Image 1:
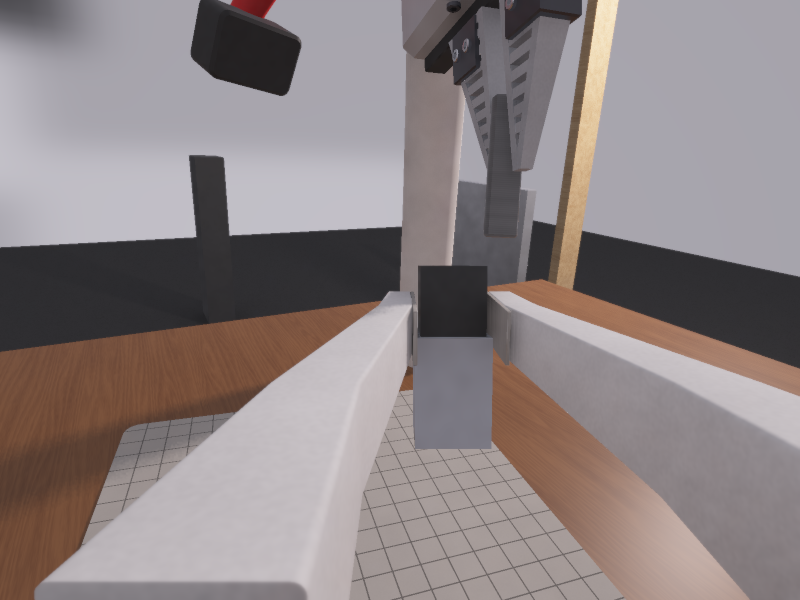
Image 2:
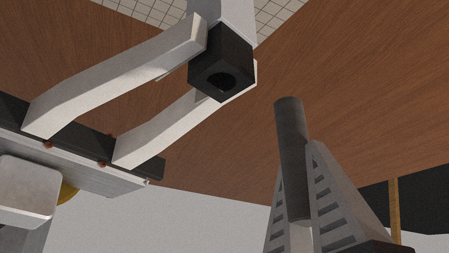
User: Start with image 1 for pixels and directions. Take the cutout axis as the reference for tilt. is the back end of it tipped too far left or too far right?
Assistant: right

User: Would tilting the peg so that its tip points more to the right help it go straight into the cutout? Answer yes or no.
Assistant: yes

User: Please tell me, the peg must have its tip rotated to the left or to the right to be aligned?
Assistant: To the right.

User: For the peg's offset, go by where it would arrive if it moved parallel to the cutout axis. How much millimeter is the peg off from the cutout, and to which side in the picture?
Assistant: 14.8 mm to the right

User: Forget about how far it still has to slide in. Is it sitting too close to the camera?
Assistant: No

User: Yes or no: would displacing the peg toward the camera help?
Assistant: Yes

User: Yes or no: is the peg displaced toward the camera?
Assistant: No
